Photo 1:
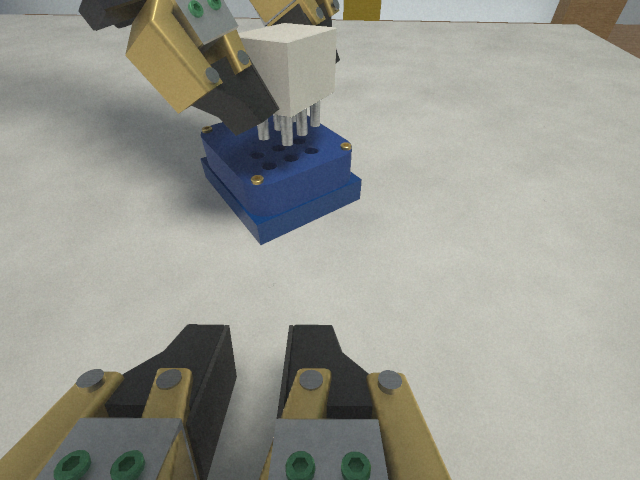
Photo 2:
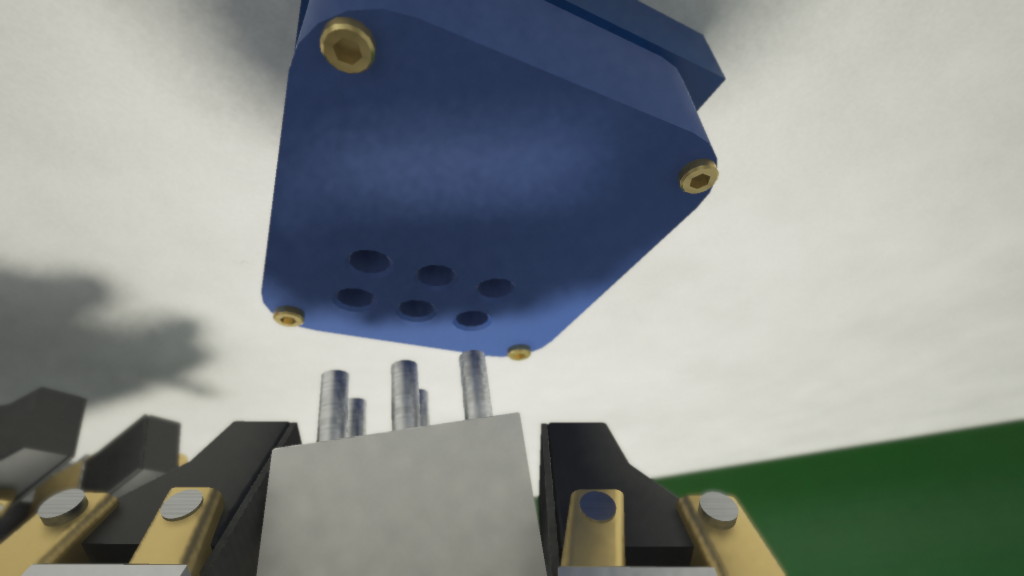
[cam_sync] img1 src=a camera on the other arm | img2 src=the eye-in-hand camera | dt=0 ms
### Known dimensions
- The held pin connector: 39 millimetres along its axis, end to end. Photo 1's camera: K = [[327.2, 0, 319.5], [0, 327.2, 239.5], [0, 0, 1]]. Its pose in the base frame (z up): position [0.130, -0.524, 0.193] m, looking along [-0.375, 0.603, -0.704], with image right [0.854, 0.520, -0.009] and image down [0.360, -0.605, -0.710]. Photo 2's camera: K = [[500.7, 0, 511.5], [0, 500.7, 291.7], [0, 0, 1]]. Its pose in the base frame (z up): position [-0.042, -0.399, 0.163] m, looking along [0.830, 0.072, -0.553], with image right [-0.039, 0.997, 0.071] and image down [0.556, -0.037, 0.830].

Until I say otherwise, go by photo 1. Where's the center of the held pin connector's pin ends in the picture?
(290, 131)
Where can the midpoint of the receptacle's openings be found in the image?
(284, 152)
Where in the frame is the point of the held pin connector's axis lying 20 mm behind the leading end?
(288, 83)
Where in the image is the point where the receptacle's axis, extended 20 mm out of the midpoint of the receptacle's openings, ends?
(280, 112)
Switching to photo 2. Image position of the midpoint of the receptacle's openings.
(425, 295)
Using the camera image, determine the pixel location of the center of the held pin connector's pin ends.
(410, 380)
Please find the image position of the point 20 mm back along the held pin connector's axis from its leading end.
(414, 491)
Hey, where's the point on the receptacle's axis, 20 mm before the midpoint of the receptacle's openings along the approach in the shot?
(422, 394)
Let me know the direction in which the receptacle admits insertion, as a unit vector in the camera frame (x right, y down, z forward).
[-0.07, -0.83, 0.55]
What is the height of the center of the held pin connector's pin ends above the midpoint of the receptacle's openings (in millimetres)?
14.1 mm
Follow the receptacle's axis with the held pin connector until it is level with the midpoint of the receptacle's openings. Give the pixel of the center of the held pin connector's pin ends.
(413, 315)
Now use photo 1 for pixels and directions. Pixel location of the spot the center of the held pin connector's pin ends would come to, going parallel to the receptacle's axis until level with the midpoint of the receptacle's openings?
(292, 158)
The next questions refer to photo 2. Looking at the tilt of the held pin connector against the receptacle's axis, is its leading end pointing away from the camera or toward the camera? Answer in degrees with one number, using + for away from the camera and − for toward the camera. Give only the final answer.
2
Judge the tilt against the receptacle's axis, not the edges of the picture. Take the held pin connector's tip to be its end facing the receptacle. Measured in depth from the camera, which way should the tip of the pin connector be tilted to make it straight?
Toward the camera
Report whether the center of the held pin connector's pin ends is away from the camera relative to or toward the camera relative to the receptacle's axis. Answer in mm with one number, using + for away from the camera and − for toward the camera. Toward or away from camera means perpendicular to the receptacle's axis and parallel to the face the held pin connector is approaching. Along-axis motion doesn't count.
7.4
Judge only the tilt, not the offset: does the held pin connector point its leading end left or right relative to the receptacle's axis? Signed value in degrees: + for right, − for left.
-4
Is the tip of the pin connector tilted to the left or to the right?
The tip is tilted to the left.
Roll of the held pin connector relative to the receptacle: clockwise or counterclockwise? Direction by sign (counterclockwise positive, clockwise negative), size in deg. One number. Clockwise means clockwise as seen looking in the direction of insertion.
27
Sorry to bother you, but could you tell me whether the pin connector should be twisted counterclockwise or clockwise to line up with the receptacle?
Clockwise
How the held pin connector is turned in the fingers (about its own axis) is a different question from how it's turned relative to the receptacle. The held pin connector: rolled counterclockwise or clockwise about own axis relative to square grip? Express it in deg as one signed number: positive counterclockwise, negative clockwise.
1
